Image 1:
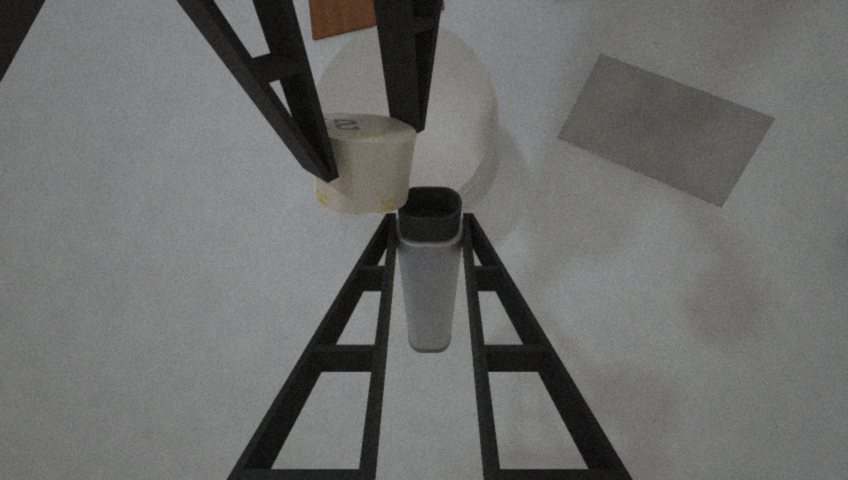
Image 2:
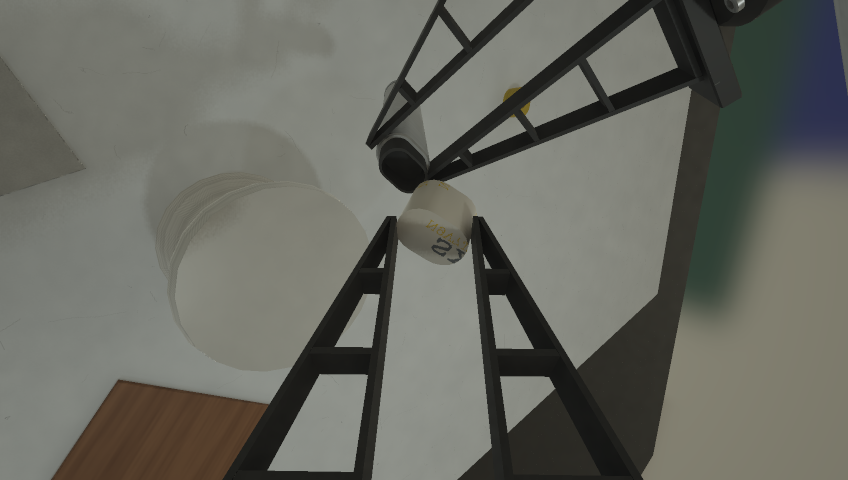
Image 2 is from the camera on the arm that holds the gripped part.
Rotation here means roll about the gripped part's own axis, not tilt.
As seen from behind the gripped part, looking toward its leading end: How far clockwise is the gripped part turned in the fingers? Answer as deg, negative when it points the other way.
30
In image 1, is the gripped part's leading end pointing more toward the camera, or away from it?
Away
